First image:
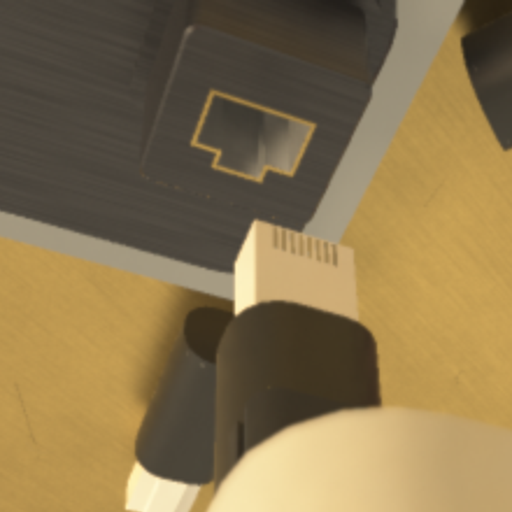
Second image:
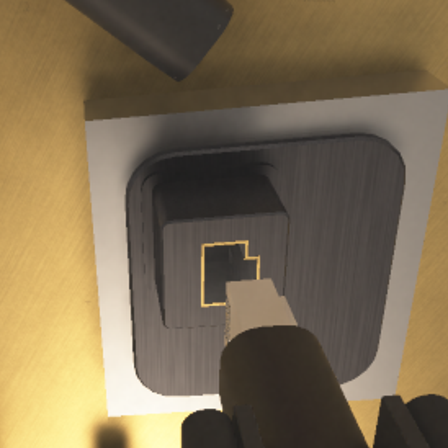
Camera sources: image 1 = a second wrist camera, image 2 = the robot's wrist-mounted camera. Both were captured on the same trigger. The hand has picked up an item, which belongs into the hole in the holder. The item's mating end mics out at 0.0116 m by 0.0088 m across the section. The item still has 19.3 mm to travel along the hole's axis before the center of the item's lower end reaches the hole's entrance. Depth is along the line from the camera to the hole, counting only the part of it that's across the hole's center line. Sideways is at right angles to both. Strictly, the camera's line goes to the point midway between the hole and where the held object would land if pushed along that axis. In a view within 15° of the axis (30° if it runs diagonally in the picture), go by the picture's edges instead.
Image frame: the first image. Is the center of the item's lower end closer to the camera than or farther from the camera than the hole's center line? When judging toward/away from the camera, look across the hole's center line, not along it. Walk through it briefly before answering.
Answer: The first image: tip at x=294, y=254, hole at x=253, y=134
The second image: tip at x=246, y=311, hole at x=224, y=274
Let g be the gap along the axis, d the offset away from the first image's camera, and s the offset to the right in the first image
s ≈ 4.5 mm
In the first image it looks 12.7 mm out along the axis: 0.59 g + 0.81 d - 0.02 s = 12.7
In the second image it looks 1.5 mm across the axis (right is positive): 1.0 d - 0.07 s = 1.5
Solving: g = 19.2 mm, d = 1.8 mm
So: farther
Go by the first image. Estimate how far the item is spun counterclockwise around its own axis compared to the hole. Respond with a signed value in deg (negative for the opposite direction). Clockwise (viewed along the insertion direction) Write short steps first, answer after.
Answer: Across its tip, its midline runs from x=245, y=240 to x=341, y=268
Matched to the hole, that would run from x=245, y=240 to x=341, y=268
So it's rolled about 0°
So: 0
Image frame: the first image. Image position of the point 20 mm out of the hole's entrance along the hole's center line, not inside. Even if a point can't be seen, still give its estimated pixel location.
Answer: x=253, y=246
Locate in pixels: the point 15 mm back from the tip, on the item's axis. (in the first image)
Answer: x=297, y=350
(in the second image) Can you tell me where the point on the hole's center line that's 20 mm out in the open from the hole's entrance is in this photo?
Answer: x=245, y=339
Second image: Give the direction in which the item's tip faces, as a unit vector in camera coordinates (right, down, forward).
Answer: [0.01, -0.54, 0.84]
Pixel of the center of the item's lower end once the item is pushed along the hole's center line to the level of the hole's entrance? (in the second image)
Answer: x=225, y=250
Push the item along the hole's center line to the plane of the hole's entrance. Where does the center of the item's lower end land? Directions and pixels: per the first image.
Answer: x=290, y=147
